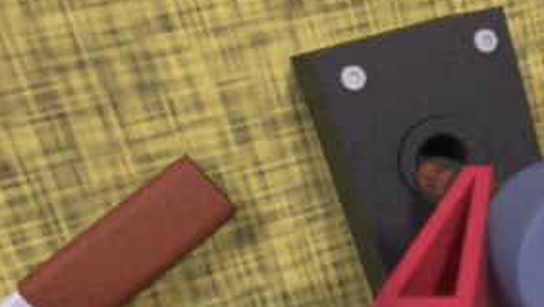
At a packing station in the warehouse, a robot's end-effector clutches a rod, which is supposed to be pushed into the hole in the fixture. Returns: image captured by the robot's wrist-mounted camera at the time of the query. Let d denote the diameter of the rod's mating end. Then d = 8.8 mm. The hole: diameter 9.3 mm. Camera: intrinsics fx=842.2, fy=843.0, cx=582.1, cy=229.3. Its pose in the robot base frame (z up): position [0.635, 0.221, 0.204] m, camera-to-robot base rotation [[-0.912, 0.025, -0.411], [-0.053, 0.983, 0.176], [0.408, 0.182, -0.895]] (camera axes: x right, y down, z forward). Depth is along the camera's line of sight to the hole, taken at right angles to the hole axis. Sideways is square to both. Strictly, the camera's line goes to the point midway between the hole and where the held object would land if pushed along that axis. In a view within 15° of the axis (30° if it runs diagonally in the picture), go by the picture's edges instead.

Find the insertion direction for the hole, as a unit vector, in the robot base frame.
[0.00, 0.00, -1.00]

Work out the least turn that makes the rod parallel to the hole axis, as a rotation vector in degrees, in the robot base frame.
[0, 0, 0]

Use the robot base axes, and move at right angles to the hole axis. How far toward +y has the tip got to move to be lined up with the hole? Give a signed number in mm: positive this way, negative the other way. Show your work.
Move toward the bottom of the picture ≈ -3.8 mm, along [0.41, 0.91, 0.00]
Move further from the camera ≈ -0.6 mm, along [-0.91, 0.41, 0.00]
y: -3.8 × 0.91 + -0.6 × 0.41 = -3.7 mm
Answer: -3.7

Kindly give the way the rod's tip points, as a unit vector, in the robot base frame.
[0.00, 0.00, -1.00]
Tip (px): (439, 180)
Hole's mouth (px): (443, 160)
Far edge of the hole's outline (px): (464, 170)
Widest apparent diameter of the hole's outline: 49 px
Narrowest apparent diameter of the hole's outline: 47 px
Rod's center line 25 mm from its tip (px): (478, 200)
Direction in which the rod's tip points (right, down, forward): [-0.40, -0.18, 0.90]
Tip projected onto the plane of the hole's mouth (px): (438, 179)
